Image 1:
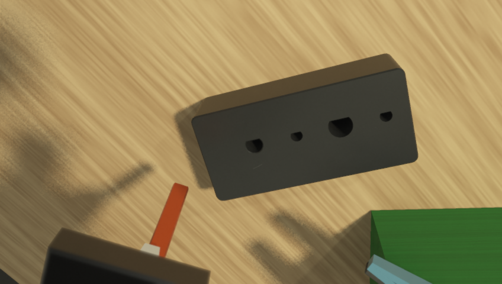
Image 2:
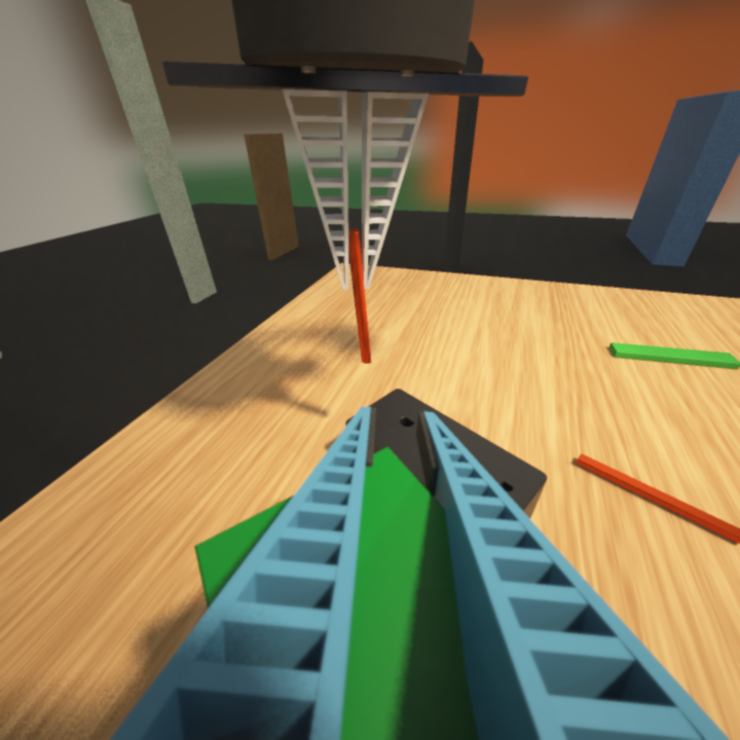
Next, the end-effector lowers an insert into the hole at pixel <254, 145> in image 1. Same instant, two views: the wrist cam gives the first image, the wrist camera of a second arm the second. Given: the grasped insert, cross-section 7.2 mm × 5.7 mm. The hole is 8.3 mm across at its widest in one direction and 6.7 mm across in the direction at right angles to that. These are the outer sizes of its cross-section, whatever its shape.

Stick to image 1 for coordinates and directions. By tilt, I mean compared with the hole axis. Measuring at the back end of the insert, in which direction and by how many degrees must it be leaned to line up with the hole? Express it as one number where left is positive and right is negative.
+2°

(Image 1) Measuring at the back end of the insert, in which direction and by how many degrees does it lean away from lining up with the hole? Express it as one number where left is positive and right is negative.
-2°

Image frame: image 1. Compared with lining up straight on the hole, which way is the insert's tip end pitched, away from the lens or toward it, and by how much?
Toward the lens, 3°

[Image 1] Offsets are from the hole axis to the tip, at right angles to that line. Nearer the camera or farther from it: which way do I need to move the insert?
Nearer the camera.

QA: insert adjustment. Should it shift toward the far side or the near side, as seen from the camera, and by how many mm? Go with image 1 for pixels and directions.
Near side, 18 mm

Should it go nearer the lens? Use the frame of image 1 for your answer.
Yes

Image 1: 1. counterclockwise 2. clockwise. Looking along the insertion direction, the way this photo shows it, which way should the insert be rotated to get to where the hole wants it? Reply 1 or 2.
1

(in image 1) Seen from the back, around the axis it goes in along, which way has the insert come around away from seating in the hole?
Clockwise

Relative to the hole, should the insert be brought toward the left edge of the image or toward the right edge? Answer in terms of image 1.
It should be brought toward the right edge.

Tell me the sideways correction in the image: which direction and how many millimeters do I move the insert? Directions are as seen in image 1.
Right, 26 mm
